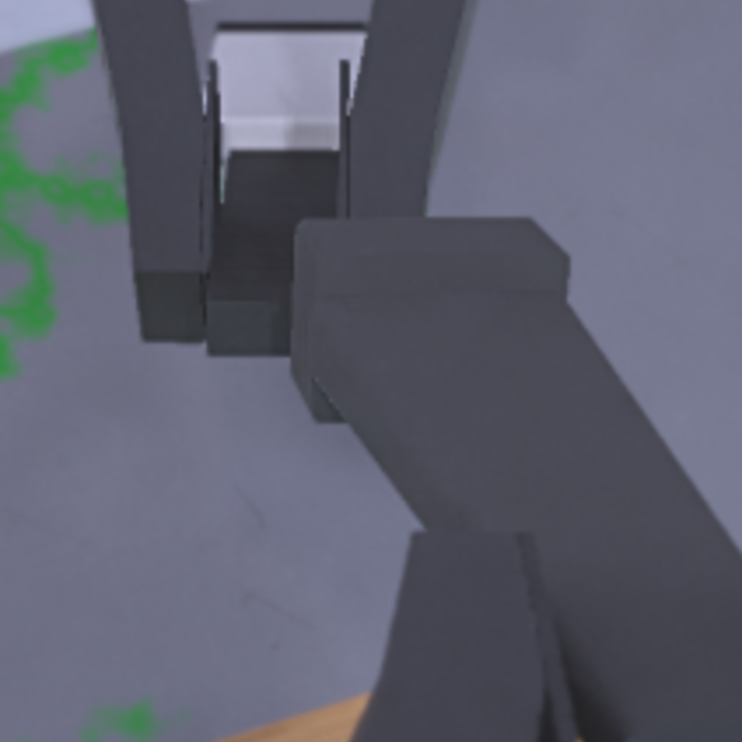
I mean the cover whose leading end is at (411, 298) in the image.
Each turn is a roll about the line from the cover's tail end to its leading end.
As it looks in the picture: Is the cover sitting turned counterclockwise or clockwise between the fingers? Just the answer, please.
clockwise
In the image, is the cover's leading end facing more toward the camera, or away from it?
away
